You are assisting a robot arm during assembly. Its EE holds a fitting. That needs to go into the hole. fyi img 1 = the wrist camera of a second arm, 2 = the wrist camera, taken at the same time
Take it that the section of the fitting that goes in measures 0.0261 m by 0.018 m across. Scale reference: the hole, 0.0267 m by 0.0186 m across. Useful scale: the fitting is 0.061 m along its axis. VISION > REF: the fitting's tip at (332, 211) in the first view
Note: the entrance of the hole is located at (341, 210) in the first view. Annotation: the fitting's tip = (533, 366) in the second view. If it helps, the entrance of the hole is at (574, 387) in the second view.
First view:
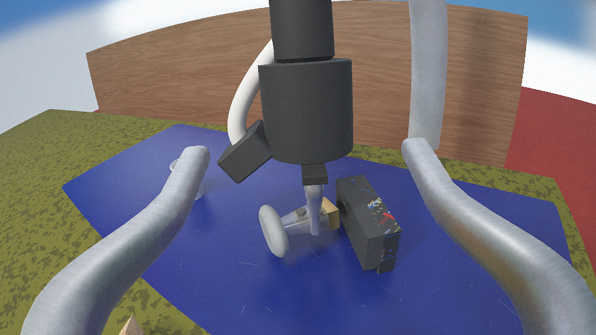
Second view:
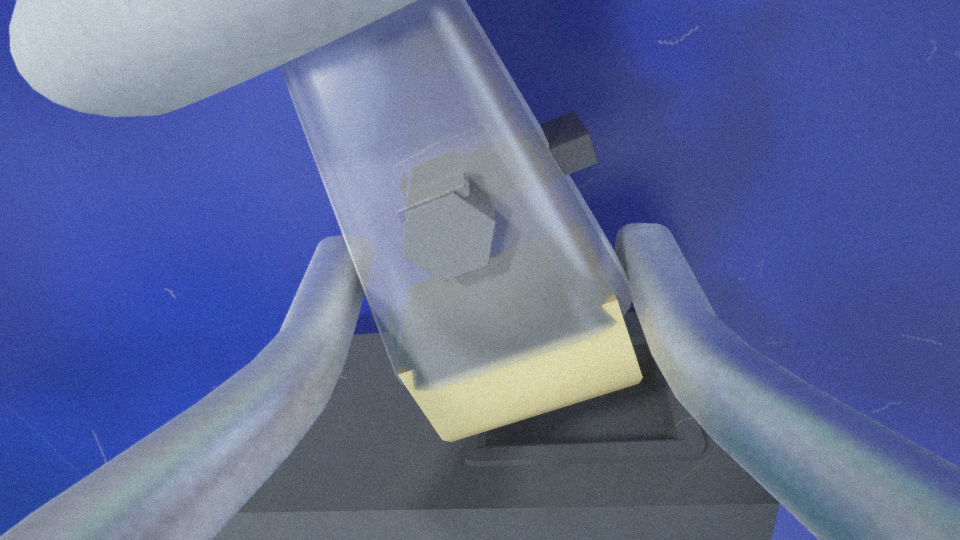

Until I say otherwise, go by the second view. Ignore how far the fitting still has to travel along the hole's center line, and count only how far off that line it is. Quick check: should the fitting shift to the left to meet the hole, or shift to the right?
It should shift to the right.

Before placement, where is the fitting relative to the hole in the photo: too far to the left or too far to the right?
It's too far to the left.

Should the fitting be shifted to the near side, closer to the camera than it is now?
No

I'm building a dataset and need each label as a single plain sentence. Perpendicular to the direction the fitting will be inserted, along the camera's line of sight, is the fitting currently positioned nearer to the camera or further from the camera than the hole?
It is positioned nearer to the camera.

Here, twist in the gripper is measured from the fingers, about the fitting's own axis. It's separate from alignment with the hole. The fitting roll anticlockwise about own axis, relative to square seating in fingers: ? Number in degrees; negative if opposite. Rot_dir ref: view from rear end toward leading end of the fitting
3

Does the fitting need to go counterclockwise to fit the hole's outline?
No

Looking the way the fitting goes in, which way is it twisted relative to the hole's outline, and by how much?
Counterclockwise, 9°

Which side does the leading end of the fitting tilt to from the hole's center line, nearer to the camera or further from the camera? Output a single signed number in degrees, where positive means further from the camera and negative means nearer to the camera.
-1

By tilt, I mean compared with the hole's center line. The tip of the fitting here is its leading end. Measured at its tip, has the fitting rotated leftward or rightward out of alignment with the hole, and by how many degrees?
Rightward, 11°

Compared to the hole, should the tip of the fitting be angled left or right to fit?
Left.
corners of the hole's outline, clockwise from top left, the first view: (337, 193), (346, 211), (345, 227), (337, 209)
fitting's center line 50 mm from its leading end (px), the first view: (278, 228)
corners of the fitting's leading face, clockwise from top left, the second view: (451, 353), (604, 300), (638, 383), (451, 442)
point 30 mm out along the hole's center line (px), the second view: (552, 220)
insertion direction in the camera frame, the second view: [0.19, 0.80, 0.57]
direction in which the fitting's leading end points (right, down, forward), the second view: [0.38, 0.77, 0.52]
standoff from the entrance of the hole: 9.7 mm
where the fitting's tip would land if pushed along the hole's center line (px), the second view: (541, 412)
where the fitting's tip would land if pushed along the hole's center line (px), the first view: (343, 209)
